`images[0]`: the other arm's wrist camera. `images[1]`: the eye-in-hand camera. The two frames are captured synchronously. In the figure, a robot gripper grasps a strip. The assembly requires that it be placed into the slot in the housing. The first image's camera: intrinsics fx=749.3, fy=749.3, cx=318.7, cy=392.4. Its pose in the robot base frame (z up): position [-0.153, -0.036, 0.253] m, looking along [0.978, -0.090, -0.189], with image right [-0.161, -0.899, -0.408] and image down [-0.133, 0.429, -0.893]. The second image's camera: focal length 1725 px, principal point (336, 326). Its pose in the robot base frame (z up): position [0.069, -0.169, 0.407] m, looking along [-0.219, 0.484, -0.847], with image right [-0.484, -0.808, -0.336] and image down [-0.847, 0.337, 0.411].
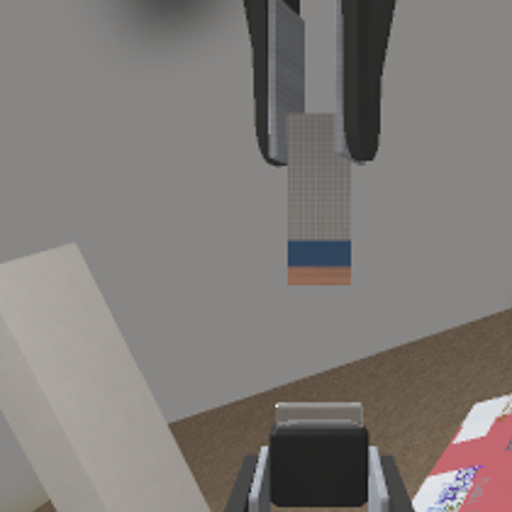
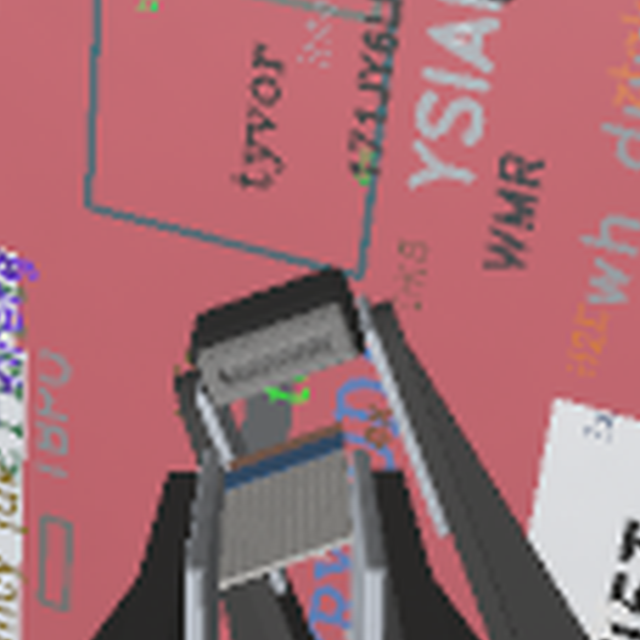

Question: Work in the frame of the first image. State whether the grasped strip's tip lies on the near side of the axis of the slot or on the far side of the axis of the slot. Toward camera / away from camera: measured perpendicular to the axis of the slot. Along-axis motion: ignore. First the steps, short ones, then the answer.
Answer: The first image: tip at (319, 285), slot at (319, 403)
The second image: tip at (285, 445), slot at (276, 360)
Let g be the gap along the axis, d the offset away from the first image's camera, and s the offset to the right in the first image
s ≈ 0.0 mm
In the first image it looks 26.8 mm out along the axis: 0.99 g + 0.15 d = 26.8
In the second image it looks 10.0 mm out along the axis: 0.25 g - 0.9 d - 0.35 s = 10.0
Solving: g = 27.6 mm, d = -3.4 mm
So: near side

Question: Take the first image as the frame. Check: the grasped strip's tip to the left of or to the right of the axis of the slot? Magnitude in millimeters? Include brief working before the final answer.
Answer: Tip at (319, 285), slot at (319, 403)
Gap along the axis ≈ 27.6 mm
Pushed straight in, it lands at (319, 406)
Its miss has a component of 0.1 px right
Scale that way ≈ 4.28 px/mm
Offset = 0.1 / 4.28 = 0.0 mm
So: 0.0 mm

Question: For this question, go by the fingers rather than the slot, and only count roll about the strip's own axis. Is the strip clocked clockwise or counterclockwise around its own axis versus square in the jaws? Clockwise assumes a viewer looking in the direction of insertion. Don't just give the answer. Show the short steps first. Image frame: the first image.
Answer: Across its tip, its midline runs from (287, 285) to (350, 285)
Square in the fingers, that would run from (290, 285) to (349, 285)
So it's rolled about 20° counterclockwise
So: counterclockwise

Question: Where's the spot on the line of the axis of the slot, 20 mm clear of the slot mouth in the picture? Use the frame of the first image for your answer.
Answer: (319, 318)

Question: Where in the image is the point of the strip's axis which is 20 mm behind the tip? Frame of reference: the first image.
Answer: (319, 194)

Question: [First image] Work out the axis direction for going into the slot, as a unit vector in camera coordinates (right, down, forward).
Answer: [0.00, 0.99, 0.14]

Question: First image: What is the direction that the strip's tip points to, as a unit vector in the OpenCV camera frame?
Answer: [0.00, 0.99, 0.14]

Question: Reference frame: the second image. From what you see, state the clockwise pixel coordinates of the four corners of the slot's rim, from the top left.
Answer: (220, 372), (328, 334), (333, 348), (225, 386)

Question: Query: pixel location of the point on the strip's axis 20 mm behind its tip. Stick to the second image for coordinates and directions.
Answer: (285, 502)

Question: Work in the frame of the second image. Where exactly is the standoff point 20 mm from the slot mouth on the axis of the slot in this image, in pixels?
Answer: (276, 402)

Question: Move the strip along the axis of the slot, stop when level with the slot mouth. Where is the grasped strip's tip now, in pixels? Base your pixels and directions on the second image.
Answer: (285, 383)

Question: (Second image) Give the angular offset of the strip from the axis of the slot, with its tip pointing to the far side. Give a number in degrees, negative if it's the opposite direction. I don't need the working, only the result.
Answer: 0
